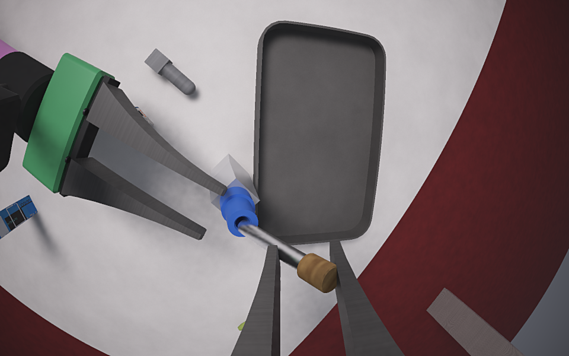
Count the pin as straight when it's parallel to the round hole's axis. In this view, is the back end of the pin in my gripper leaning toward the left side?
No
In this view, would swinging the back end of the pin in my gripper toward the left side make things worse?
No
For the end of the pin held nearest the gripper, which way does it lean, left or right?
right
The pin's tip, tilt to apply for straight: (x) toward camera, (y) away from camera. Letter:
x
